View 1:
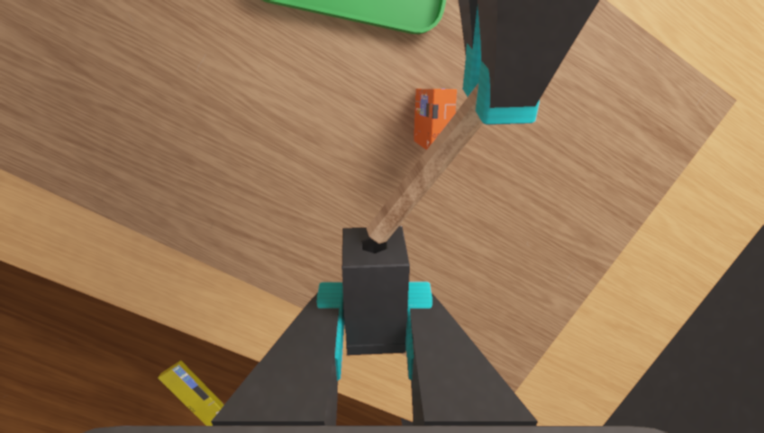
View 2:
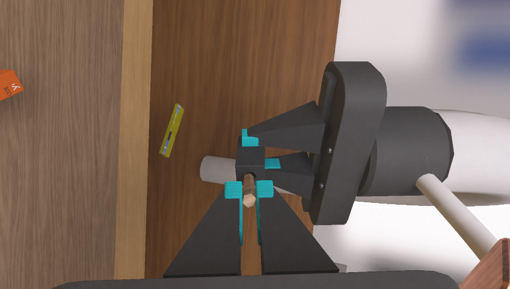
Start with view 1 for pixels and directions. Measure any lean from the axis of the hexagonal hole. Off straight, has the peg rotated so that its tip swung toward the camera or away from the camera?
Away from the camera

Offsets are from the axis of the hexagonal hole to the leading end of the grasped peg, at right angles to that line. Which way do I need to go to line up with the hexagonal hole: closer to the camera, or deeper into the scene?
Closer to the camera.

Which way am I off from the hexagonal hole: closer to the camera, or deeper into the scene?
Deeper into the scene.

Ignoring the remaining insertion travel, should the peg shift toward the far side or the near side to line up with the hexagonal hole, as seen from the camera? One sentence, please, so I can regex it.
It should shift toward the near side.

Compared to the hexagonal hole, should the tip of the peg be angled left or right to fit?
Right.

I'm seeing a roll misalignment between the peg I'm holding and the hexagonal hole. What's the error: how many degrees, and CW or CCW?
15.0° CCW

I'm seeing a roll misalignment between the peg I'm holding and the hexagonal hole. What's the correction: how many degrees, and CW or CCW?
15.0° CW

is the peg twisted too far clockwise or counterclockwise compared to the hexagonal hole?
counterclockwise
